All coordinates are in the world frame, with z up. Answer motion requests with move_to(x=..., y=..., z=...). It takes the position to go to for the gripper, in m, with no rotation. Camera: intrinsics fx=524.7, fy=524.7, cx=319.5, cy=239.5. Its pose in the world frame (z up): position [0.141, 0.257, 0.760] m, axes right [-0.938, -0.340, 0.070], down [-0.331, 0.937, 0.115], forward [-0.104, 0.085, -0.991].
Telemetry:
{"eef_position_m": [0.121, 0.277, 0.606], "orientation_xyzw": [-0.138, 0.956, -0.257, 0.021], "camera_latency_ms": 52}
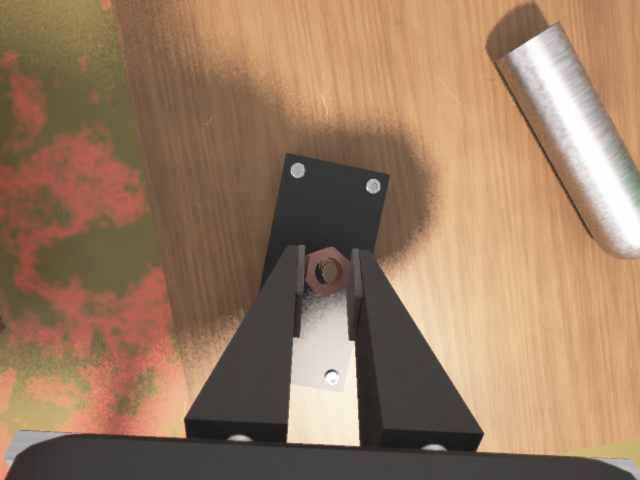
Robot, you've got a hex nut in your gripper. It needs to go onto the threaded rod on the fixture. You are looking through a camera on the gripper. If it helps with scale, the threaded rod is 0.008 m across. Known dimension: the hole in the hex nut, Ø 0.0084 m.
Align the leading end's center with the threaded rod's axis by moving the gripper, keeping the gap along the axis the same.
move_to(x=0.116, y=0.278, z=0.606)

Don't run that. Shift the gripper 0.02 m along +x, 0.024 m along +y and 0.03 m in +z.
move_to(x=0.141, y=0.301, z=0.636)
